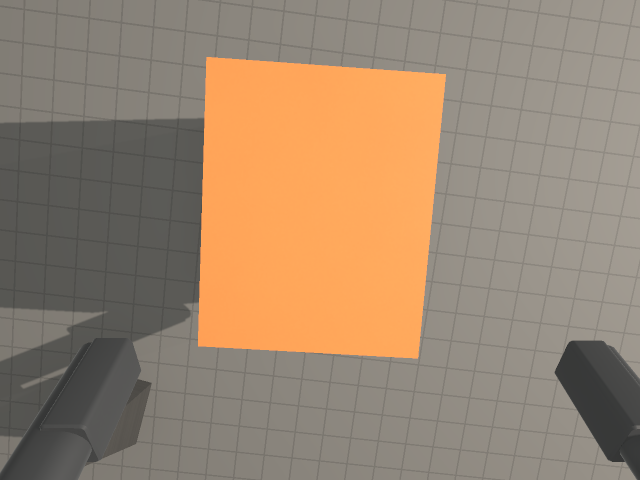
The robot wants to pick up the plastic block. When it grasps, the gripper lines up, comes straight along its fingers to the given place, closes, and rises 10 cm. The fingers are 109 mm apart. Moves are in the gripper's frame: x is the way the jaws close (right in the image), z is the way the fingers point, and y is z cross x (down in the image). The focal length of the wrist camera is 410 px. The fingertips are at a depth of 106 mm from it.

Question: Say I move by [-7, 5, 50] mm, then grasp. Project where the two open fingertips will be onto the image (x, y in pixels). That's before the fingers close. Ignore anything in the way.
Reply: [170, 259] and [467, 261]

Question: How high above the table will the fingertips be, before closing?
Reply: 43 mm

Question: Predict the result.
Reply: It's held firmly, and lifts cleanly.

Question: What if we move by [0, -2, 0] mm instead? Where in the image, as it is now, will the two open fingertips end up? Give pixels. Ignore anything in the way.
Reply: [136, 350] and [562, 352]

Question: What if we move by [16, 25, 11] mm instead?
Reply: [218, 383] and [565, 384]
